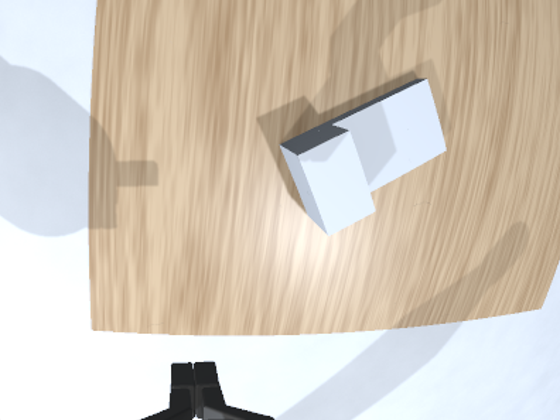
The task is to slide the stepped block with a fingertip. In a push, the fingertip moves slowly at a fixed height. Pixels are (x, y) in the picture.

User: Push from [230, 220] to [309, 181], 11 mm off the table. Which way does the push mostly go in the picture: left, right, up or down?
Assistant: right

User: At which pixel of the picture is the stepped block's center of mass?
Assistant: [355, 158]

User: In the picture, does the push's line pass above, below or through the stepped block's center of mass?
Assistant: Through it

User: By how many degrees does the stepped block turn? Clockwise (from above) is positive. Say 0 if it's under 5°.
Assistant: 0
